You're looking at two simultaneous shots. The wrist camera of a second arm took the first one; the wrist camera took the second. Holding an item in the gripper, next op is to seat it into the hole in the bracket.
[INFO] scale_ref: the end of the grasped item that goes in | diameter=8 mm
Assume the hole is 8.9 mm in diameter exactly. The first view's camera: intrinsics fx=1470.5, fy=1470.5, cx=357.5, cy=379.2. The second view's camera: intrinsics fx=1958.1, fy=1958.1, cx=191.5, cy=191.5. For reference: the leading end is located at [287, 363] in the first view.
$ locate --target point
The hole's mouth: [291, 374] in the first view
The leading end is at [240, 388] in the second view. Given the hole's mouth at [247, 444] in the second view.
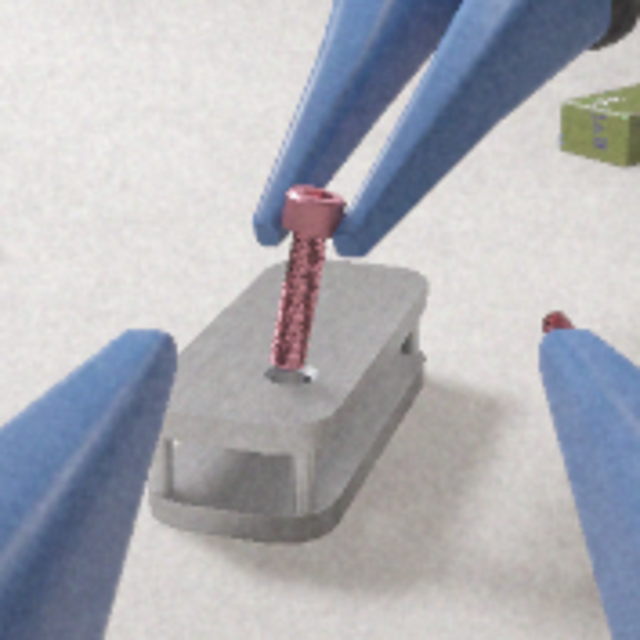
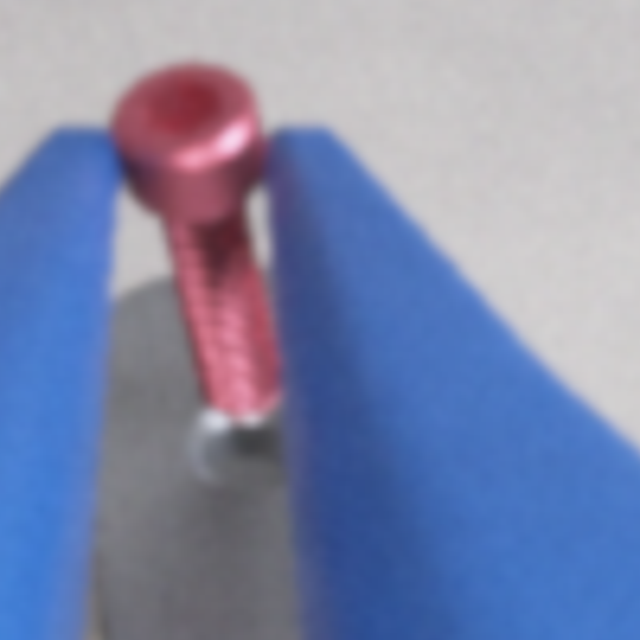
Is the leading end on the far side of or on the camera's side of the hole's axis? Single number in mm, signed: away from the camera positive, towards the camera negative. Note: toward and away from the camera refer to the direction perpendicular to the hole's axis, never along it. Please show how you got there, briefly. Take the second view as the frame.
The second view: leading end at [240, 388], hole at [247, 444]
The first view: leading end at [287, 363], hole at [291, 374]
Let g be the gap along the axis, d the offset away from the second view's camera, and s the offset to the right in the second view
s ≈ -0.8 mm
In the second view it looks 5.3 mm out along the axis: 0.69 g + 0.73 d = 5.3
In the first view it looks 2.3 mm out along the axis: 0.92 g - 0.36 d + 0.18 s = 2.3
Solving: g = 4.0 mm, d = 3.5 mm
Final answer: 3.5
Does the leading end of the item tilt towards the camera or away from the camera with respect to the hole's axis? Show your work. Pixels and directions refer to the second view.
If it were straight, the item would be seen about 45° from end-on
It's seen about 39° from end-on
Its back end leans 45 - 39 = 6° towards the camera, so its leading end points away from the camera
Final answer: away
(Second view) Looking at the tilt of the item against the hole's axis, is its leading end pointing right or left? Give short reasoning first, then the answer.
Leading end at [240, 388]
30 mm back along its center line: [195, 169]
If it were straight, that would be at [246, 139]
The difference has a component of 49.6 px left
At about 11.75 px/mm, that's 49.6 / 11.75 = 4.2 mm
Its back end leans asin(4.2 / 30) = 8° that way, so its leading end points right
Final answer: right
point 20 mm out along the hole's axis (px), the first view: [290, 287]
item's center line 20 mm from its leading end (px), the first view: [303, 274]
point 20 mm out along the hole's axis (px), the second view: [251, 289]
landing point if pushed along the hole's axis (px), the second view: [240, 418]
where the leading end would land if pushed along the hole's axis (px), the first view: [287, 380]
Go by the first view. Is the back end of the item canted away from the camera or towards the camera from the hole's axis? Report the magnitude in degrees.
3° away
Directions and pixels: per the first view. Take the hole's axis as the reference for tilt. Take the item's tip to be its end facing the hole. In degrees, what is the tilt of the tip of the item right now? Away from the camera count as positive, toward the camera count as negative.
-3°
